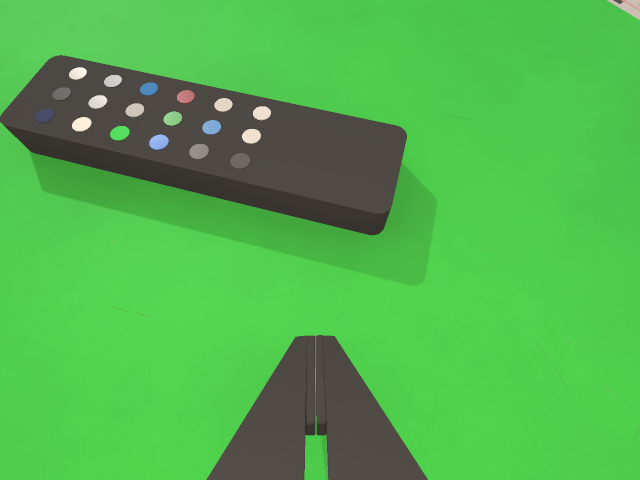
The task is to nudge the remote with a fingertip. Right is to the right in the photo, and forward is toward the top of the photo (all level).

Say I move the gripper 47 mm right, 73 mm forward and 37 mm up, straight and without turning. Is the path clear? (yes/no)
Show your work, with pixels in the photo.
Path of the gripper's tip: [315, 340] to [467, 74]
Height above the table: 8 mm to 46 mm
Nothing is in the way.
Answer: yes
